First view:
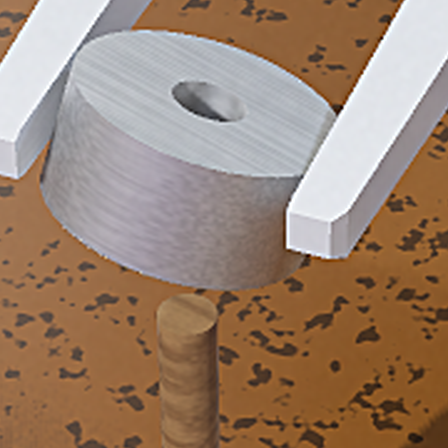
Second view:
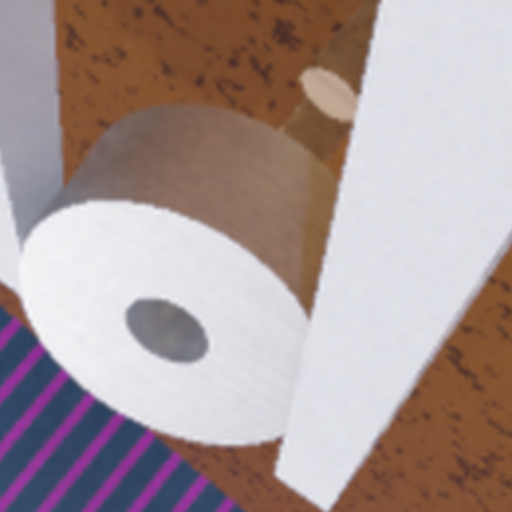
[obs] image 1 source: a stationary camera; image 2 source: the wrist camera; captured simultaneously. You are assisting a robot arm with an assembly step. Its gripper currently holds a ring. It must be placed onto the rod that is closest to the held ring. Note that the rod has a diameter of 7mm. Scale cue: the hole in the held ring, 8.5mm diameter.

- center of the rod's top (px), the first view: (187, 314)
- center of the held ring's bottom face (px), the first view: (173, 214)
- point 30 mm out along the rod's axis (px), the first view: (181, 109)
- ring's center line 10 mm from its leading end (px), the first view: (198, 136)
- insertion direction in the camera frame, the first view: [0.00, 0.73, 0.69]
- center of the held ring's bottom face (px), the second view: (225, 229)
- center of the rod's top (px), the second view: (331, 94)
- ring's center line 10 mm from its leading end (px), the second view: (185, 298)
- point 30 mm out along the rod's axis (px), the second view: (148, 314)
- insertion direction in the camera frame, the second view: [0.61, -0.74, 0.29]
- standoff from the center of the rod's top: 17.3 mm
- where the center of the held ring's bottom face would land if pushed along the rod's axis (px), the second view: (326, 108)
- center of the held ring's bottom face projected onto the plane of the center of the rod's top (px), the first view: (176, 328)

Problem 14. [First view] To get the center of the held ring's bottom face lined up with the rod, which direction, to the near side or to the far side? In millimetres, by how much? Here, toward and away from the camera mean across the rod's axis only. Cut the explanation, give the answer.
far side, 2.4 mm

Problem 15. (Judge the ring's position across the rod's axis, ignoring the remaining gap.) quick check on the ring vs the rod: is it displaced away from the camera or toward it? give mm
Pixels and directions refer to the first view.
toward the camera, 2.4 mm

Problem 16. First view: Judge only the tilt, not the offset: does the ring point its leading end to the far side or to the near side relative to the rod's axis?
near side

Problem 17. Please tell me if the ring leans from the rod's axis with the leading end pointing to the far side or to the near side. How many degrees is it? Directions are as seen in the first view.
near side, 11°

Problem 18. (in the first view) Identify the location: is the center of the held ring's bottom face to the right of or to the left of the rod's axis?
left

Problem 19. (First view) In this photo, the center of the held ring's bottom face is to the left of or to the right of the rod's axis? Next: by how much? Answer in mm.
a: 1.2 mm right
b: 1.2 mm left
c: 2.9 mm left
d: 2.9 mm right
b
